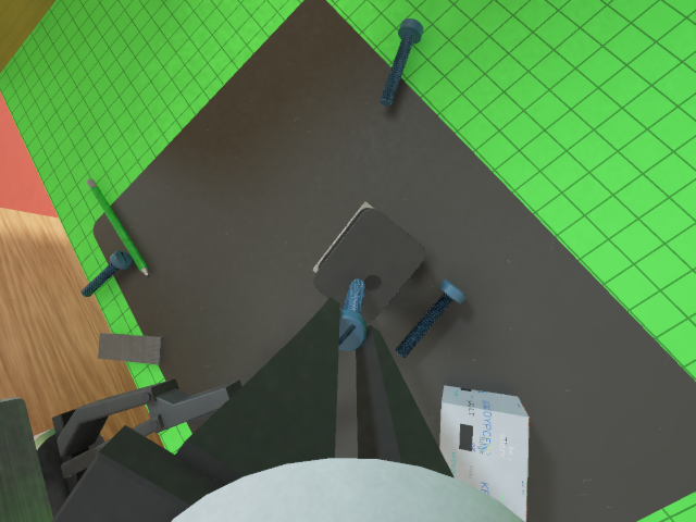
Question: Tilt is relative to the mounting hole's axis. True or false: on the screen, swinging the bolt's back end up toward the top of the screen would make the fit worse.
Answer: False

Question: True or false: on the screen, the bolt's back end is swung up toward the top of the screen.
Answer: False

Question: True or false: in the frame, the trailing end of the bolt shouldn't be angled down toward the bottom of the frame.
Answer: True

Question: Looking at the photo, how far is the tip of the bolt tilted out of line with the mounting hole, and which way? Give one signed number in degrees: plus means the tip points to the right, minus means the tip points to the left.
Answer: 7.1°

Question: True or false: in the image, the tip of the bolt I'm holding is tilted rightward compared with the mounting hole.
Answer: True

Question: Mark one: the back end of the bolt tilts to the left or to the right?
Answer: left

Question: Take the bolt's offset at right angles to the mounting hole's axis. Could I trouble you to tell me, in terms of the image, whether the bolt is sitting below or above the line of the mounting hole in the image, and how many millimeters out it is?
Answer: Below, 1.7 mm

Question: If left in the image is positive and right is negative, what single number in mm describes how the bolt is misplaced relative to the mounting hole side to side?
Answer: +9.8 mm

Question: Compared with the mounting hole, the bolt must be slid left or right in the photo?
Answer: Right

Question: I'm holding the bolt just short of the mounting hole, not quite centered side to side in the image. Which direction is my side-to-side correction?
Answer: Rightward.
